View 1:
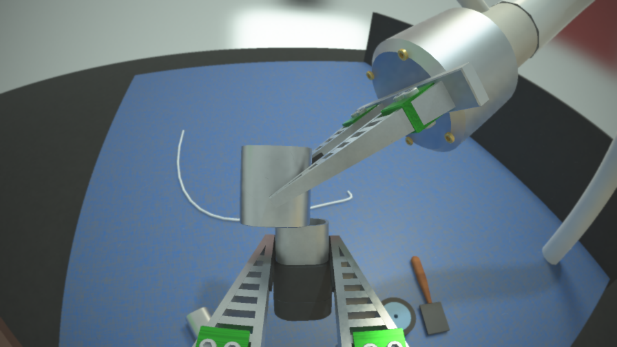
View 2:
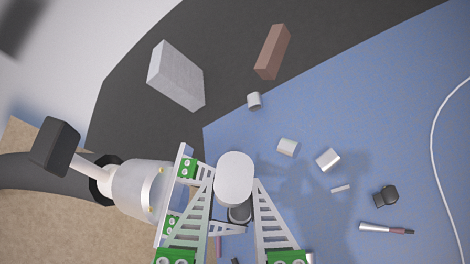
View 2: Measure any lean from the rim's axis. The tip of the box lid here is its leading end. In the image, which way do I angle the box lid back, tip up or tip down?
Tip down
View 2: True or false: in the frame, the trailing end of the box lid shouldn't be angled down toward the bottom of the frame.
True
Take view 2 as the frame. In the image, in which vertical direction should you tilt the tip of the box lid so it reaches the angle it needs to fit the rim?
Down
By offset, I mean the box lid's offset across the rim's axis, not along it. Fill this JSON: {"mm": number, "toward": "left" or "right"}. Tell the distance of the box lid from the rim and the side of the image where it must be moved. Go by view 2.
{"mm": 6.6, "toward": "right"}
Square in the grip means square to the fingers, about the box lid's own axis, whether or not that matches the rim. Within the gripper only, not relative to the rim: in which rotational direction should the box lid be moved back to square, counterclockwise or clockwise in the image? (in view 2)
Counterclockwise
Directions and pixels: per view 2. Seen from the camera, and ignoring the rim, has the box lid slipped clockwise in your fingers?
Yes
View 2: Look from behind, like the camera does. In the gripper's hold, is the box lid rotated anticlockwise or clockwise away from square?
It's rotated clockwise by 7 degrees.
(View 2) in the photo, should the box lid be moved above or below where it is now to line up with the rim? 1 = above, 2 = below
2
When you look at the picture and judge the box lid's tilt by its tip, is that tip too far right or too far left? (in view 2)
The tip is too far left.
